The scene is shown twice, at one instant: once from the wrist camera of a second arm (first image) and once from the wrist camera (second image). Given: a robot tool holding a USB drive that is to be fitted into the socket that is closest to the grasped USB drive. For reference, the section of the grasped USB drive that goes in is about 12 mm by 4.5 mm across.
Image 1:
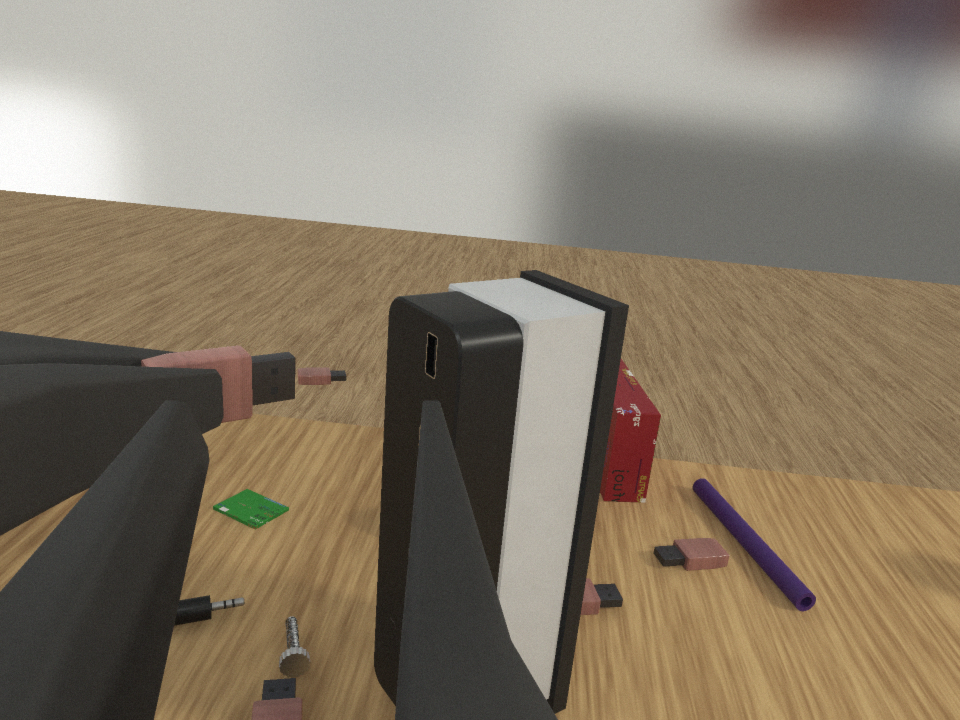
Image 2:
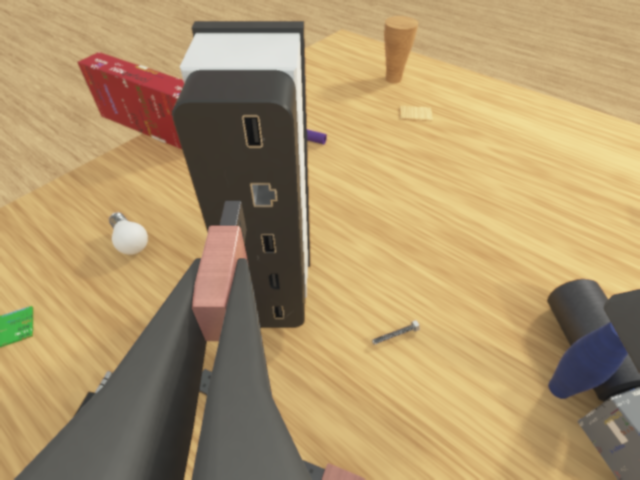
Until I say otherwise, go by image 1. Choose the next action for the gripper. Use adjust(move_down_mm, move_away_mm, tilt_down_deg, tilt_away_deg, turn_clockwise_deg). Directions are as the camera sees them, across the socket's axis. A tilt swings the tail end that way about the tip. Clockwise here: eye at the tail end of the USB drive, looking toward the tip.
adjust(0.1, -0.1, 0, 0, 0)
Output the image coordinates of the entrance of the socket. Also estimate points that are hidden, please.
x=431, y=355
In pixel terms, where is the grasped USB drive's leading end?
x=292, y=375
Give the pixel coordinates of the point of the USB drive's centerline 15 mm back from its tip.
x=235, y=383
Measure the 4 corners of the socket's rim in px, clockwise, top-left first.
x=428, y=332, x=437, y=337, x=434, y=378, x=425, y=372
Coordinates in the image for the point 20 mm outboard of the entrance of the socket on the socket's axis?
x=370, y=364
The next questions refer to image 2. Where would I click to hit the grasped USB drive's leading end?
x=236, y=215
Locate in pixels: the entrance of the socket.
x=252, y=131
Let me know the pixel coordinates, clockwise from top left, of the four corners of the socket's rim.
x=243, y=116, x=258, y=116, x=261, y=146, x=247, y=146
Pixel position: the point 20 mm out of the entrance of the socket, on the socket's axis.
x=246, y=166
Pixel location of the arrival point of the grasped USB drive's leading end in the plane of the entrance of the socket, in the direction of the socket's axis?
x=252, y=131
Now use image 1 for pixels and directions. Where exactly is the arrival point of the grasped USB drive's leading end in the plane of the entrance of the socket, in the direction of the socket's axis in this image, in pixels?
x=431, y=355
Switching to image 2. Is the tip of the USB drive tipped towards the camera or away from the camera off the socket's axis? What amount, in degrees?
0°
